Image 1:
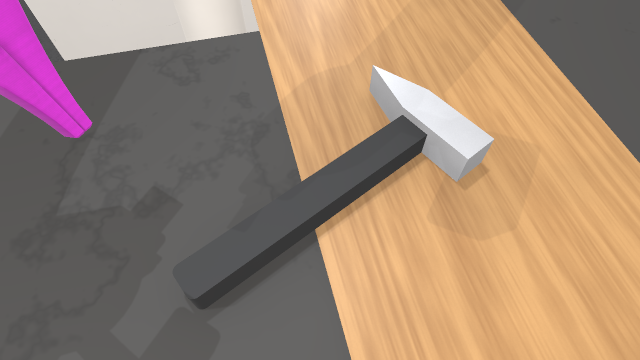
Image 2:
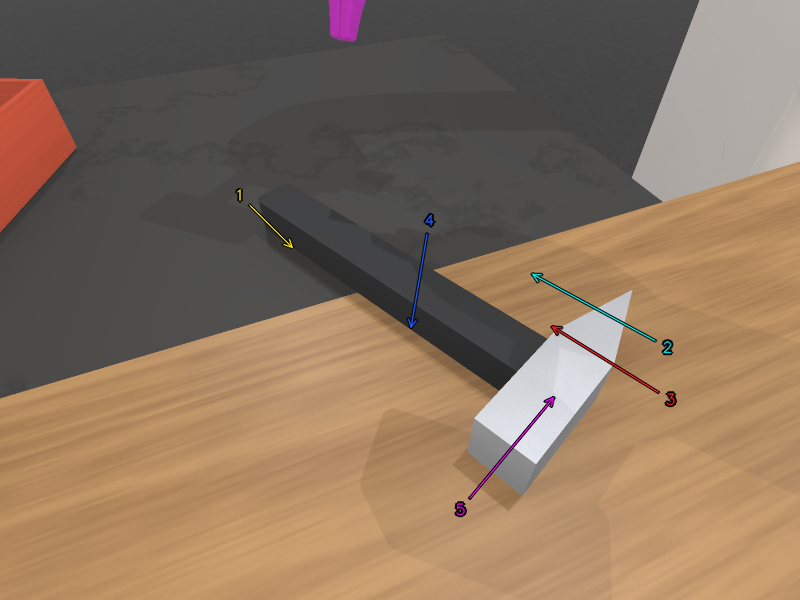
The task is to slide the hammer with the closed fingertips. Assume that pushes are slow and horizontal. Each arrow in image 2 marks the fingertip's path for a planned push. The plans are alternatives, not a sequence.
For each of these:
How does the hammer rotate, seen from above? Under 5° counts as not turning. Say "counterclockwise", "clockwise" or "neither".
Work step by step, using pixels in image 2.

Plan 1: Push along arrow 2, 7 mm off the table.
Center of mass: (534, 374)
Path: (655, 340) to (532, 274)
Looking along the push, its line passes 53 mm right of the center of mass.
Pushing on the right turns it counterclockwise.
Answer: counterclockwise

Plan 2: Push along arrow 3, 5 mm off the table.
Center of mass: (534, 374)
Path: (658, 392) to (552, 326)
Looking along the push, its line passes 32 mm right of the center of mass.
Pushing on the right turns it counterclockwise.
Answer: counterclockwise
